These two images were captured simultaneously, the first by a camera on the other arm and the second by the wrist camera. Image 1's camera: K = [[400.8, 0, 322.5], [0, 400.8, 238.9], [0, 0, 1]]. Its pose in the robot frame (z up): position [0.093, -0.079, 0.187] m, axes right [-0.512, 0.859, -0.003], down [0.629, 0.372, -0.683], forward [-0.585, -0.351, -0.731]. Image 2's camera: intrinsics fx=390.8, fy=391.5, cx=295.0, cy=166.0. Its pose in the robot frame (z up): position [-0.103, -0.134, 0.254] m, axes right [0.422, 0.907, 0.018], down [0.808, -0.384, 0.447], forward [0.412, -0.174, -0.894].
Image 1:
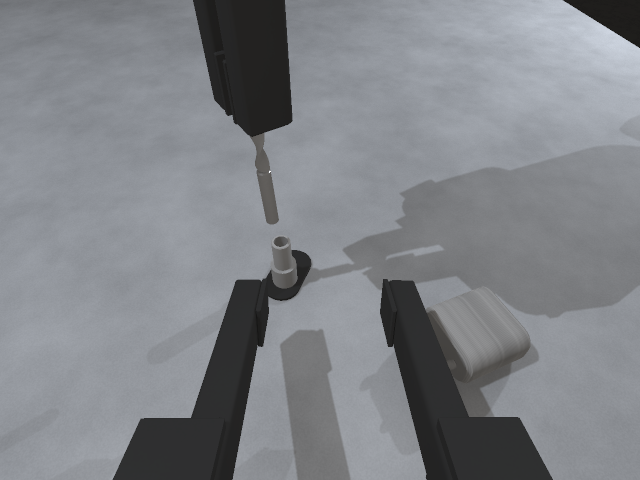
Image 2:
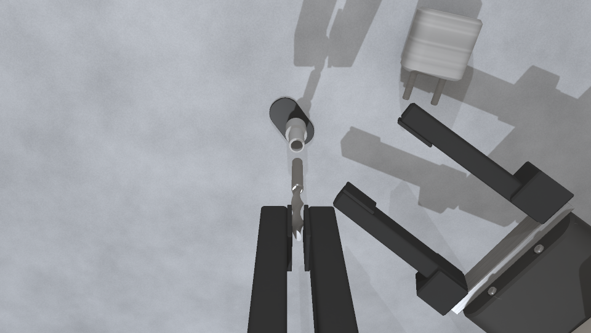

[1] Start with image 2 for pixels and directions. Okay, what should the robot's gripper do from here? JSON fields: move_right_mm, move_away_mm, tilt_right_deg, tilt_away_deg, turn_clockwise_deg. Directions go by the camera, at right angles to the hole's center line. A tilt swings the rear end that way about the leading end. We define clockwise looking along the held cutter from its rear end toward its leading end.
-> {"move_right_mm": 0.2, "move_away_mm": -3.0, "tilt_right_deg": 1, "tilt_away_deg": -2, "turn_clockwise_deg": 0}
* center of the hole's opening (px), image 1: [280, 241]
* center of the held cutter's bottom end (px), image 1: [272, 220]
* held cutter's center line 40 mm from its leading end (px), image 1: [259, 150]
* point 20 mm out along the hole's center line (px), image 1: [277, 213]
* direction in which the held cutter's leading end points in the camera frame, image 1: [0.04, 0.68, 0.73]
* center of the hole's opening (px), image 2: [296, 145]
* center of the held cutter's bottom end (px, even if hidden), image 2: [297, 162]
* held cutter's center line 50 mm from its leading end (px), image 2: [297, 212]
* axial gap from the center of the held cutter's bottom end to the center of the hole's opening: 16.4 mm
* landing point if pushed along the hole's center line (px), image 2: [296, 150]
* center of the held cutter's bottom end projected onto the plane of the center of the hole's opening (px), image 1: [275, 243]
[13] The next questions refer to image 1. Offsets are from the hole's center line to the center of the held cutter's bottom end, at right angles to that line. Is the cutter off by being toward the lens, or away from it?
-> Toward the lens, 1.2 mm.
